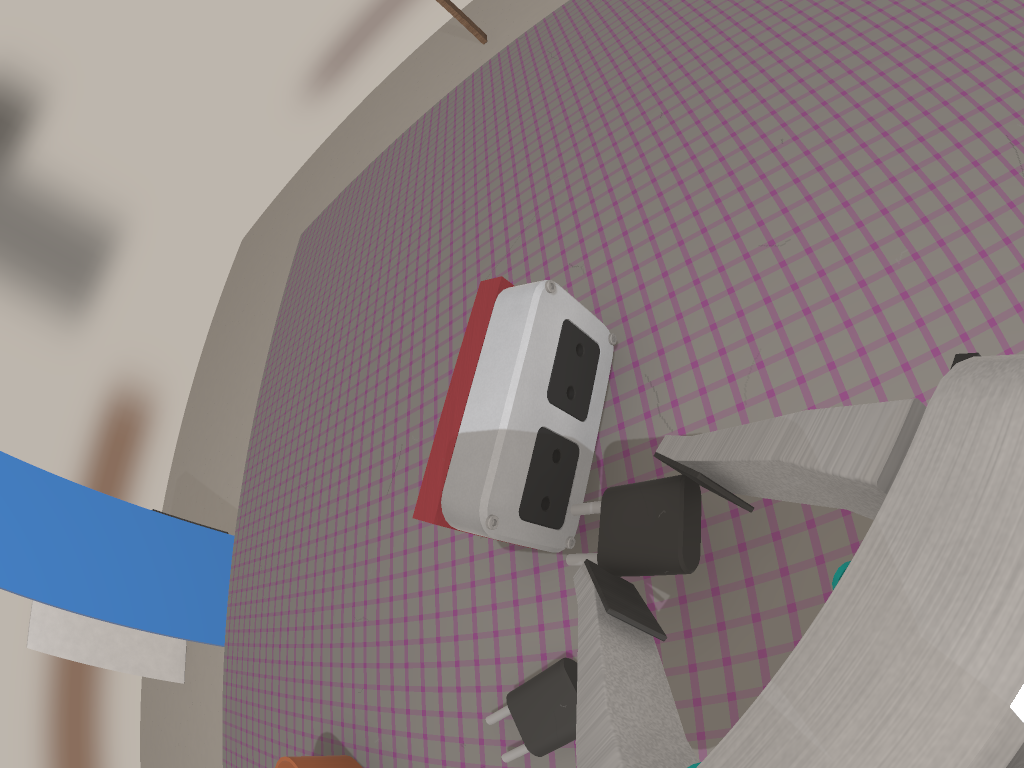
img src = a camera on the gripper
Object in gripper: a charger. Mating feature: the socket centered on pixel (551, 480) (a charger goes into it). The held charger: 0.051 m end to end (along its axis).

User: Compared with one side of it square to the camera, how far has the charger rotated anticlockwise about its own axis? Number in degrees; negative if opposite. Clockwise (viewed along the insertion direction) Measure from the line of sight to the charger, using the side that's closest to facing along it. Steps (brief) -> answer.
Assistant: Across its tip, its midline runs from (568, 565) to (573, 504)
Square to the camera, that would run from (573, 565) to (569, 504)
So it's rolled about 13° clockwise
Answer: -13

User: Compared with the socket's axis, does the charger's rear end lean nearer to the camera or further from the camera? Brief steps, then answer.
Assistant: If it were straight, the charger would be seen about 55° from end-on
It's seen about 48° from end-on
Its rear end leans 55 - 48 = 7° nearer to the camera, so its tip points further from the camera
Answer: nearer

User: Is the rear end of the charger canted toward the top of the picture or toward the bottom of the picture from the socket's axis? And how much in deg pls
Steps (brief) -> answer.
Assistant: Tip at (571, 534)
50 mm back along its center line: (689, 523)
If it were straight, that would be at (695, 555)
The difference has a component of 31.4 px toward the top of the picture
At about 3.14 px/mm, that's 31.4 / 3.14 = 10.0 mm
Its rear end leans asin(10.0 / 50) = 12° that way, so its tip points toward the bottom of the picture
Answer: 12 degrees up
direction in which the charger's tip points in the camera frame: [-0.66, 0.27, 0.70]
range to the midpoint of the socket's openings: 20.0 cm
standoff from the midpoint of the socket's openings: 11.4 mm
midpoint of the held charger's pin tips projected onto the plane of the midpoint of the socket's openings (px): (547, 530)
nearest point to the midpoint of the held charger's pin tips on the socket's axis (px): (575, 482)
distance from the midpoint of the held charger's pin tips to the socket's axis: 19.7 mm
